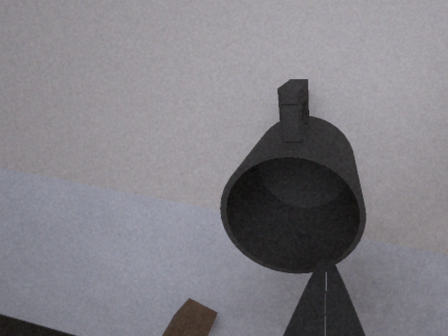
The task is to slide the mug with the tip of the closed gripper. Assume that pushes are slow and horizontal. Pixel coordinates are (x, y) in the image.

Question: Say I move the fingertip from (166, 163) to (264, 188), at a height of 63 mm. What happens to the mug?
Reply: It slides along with almost no turn.
